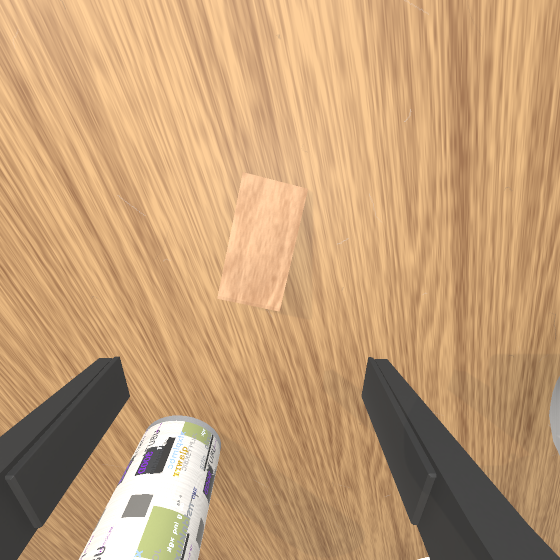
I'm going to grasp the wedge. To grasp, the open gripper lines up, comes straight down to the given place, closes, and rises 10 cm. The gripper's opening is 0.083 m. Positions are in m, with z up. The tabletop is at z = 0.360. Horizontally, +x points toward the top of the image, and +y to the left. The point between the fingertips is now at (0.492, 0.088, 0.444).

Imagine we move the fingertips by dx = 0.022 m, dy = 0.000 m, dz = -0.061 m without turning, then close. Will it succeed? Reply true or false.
false

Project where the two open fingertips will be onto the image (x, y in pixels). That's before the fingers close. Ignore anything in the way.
(178, 262) and (333, 264)

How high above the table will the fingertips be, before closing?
0.024 m

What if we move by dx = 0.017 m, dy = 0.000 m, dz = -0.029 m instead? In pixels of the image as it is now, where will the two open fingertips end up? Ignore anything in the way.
(154, 296) and (347, 298)

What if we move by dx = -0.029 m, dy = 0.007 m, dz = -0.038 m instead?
(164, 367) and (322, 368)

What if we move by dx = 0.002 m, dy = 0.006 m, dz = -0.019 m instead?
(136, 339) and (335, 340)

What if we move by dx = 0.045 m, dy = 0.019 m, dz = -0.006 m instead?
(42, 245) and (314, 248)

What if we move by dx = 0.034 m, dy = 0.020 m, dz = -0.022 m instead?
(83, 262) and (304, 264)

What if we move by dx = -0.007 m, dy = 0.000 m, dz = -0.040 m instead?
(172, 329) and (337, 330)
